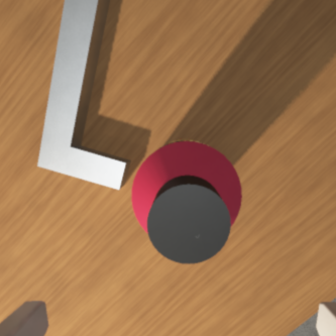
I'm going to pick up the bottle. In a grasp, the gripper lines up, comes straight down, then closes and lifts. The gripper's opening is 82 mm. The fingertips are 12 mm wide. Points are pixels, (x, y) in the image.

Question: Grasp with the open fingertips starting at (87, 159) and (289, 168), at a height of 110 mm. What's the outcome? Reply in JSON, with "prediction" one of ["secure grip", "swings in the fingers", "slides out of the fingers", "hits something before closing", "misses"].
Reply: {"prediction": "slides out of the fingers"}
